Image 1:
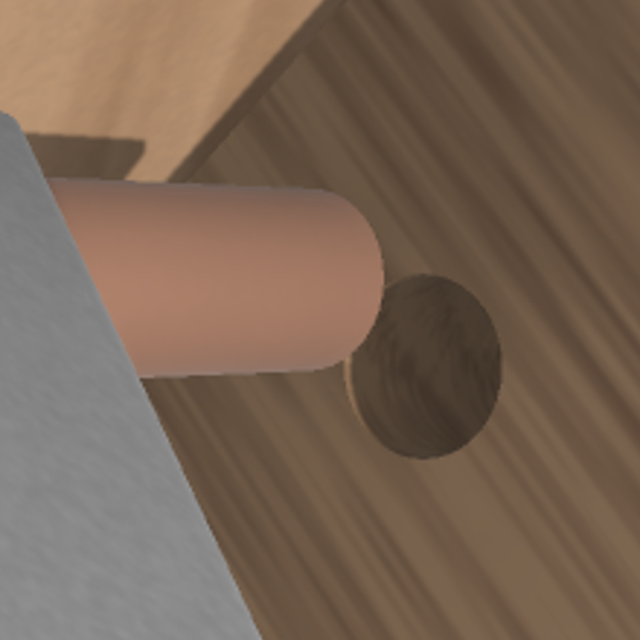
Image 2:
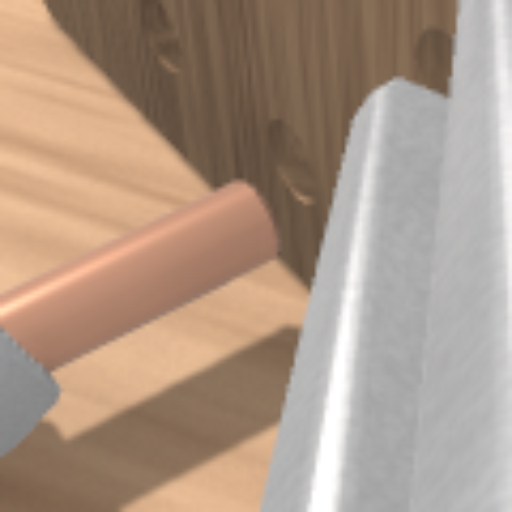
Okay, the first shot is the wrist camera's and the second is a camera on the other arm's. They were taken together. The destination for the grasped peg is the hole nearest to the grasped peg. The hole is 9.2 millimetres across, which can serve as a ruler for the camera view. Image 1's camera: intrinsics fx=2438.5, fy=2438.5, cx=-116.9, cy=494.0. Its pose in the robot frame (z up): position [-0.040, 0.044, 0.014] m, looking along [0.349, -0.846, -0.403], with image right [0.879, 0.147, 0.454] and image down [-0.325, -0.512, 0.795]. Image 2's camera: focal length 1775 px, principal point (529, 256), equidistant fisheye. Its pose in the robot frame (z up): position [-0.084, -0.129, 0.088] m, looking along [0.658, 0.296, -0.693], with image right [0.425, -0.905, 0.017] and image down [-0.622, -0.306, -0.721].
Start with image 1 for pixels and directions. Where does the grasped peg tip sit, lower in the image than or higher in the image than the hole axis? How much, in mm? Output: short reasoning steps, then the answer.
Tip at (316, 279), hole at (421, 366)
Gap along the axis ≈ 4.1 mm
Pushed straight in, it lands at (365, 279)
Its miss has a component of 88.1 px toward the top of the picture
Scale that way ≈ 19.92 px/mm
Offset = 88.1 / 19.92 = 4.4 mm
Final answer: 4.4 mm higher
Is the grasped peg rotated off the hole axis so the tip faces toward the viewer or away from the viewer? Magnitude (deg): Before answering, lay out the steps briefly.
If it were straight, the grasped peg would be seen about 36° from end-on
It's seen about 36° from end-on
Its back end leans 36 - 36 = 0°
Final answer: 0 deg
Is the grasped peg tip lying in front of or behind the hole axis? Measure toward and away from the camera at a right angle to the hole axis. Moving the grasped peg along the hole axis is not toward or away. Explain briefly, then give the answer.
Image 1: tip at (316, 279), hole at (421, 366)
Image 2: tip at (260, 217), hole at (292, 161)
Let g be the gap along the axis, d the offset away from image 1's camera, and s the offset downward in image 1
s ≈ -4.4 mm
In image 1 it looks 4.9 mm out along the axis: 0.55 g + 0.83 d + 0.03 s = 4.9
In image 2 it looks 5.3 mm out along the axis: 0.93 g - 0.04 d - 0.37 s = 5.3
Solving: g = 4.1 mm, d = 3.4 mm
Final answer: Behind
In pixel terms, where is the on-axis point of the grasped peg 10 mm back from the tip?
(188, 279)
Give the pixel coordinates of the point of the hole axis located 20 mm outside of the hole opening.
(164, 378)
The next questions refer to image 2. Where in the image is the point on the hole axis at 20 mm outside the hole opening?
(118, 244)
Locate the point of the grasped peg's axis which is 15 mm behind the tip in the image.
(133, 280)
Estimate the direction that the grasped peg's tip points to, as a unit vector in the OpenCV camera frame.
[0.79, -0.42, 0.46]
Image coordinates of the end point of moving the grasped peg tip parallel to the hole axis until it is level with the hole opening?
(294, 201)
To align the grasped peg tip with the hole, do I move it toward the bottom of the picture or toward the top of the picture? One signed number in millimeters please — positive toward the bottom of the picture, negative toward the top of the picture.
-3.8
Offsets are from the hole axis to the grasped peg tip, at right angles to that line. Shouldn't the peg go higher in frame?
Yes
